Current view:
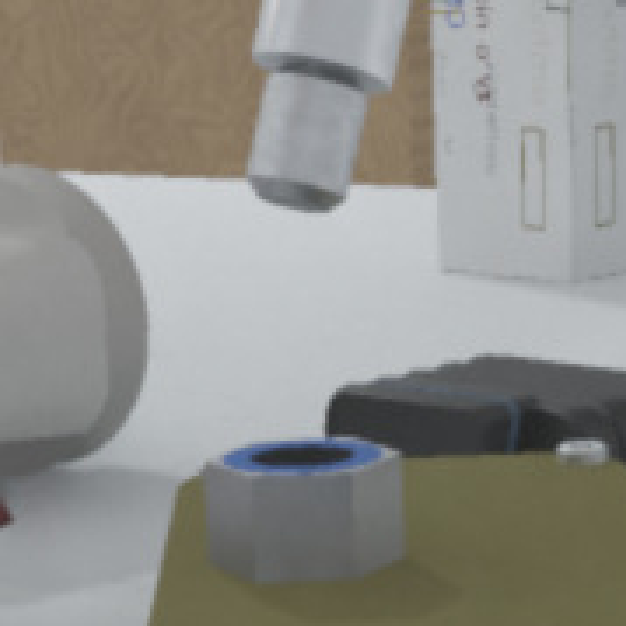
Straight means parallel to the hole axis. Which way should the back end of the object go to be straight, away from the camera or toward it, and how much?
Toward the camera, 15.5 degrees.

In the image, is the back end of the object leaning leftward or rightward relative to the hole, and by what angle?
Rightward, 14.9°

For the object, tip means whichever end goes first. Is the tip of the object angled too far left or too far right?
Too far left

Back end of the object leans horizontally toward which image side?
Right
